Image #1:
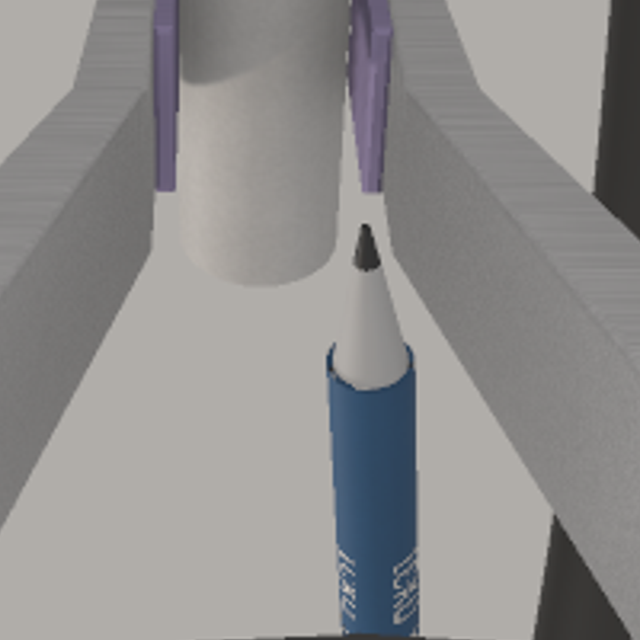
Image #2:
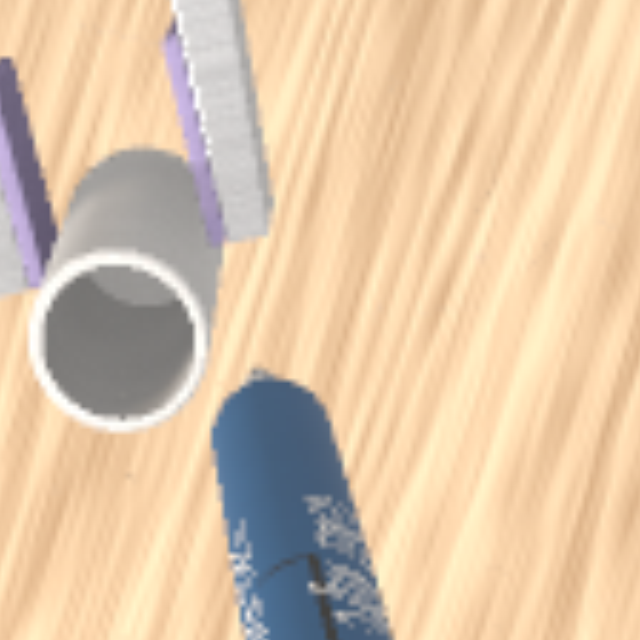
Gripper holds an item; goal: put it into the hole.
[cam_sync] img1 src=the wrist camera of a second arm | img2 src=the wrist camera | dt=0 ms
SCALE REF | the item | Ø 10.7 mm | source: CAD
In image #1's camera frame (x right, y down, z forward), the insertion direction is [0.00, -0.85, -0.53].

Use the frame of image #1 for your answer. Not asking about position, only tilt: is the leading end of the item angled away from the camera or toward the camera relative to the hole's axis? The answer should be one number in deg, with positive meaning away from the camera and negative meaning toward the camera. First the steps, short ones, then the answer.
Leading end at (365, 226)
50 mm back along its center line: (376, 519)
If it were straight, that would be at (344, 525)
The difference has a component of 7.7 px away from the camera
At about 6.02 px/mm, that's 7.7 / 6.02 = 1.3 mm
Its rear end leans asin(1.3 / 50) = 1° that way, so its leading end points toward the camera
So: -1
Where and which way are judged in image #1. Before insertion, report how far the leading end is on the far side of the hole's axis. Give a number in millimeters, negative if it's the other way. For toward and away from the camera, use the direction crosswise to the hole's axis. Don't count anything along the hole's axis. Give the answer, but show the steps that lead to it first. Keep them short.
Image #1: leading end at (365, 226), hole at (258, 237)
Image #2: leading end at (256, 371), hole at (118, 343)
Let g be the gap along the axis, d the offset away from image #1's camera, and s the offset to the right in image #1
s ≈ 12.0 mm
In image #1 it looks -1.6 mm out along the axis: 0.77 g - 0.64 d + 0.03 s = -1.6
In image #2 it looks -0.9 mm out along the axis: 0.27 g + 0.81 d - 0.53 s = -0.9
Solving: g = 2.4 mm, d = 5.9 mm
So: 5.9
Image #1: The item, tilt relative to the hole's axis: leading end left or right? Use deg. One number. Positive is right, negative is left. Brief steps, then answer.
Leading end at (365, 226)
50 mm back along its center line: (376, 519)
If it were straight, that would be at (344, 525)
The difference has a component of 32.2 px right
At about 7.69 px/mm, that's 32.2 / 7.69 = 4.2 mm
Its rear end leans asin(4.2 / 50) = 5° that way, so its leading end points left
So: -5
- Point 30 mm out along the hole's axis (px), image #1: (253, 430)
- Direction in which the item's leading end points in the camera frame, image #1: [-0.08, -0.83, -0.55]
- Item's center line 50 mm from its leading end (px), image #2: (296, 546)
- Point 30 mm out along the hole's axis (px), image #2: (95, 438)
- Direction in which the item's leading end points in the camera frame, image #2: [-0.09, -0.49, 0.87]
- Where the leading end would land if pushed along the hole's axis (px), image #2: (257, 364)
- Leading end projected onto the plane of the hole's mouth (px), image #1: (366, 210)
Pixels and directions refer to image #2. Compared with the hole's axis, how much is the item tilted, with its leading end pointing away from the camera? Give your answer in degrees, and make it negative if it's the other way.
1
